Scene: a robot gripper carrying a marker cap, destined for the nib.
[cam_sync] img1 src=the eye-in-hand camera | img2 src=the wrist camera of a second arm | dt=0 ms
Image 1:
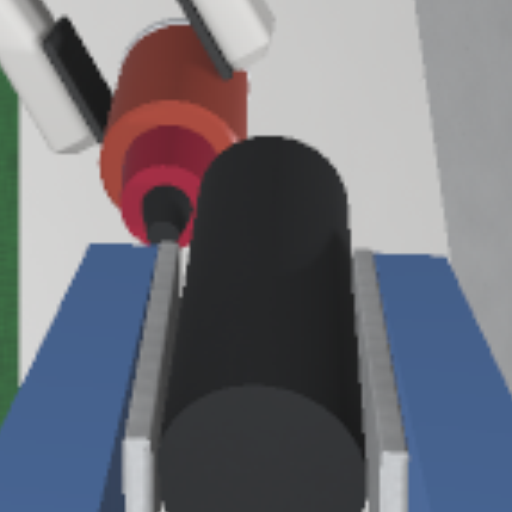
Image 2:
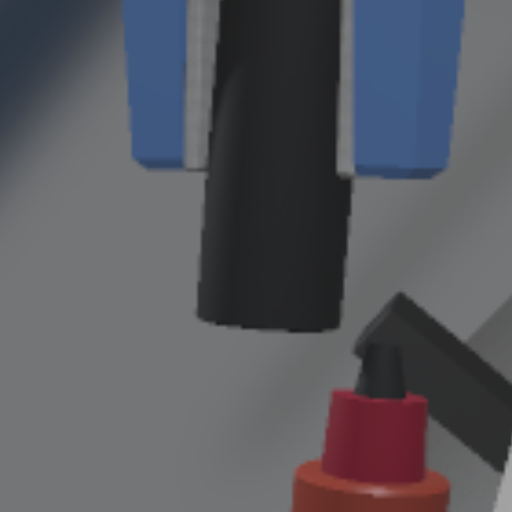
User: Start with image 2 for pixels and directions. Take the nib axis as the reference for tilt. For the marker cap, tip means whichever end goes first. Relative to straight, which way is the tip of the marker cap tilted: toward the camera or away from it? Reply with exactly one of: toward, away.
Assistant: away
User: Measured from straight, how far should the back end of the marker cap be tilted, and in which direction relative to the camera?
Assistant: 2.8°, away from the camera
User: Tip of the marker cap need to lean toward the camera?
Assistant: Yes
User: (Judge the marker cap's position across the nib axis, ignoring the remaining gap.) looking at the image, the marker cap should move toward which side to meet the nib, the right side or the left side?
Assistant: the right side
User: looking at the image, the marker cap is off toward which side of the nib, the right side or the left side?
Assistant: the left side
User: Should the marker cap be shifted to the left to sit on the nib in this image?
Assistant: No
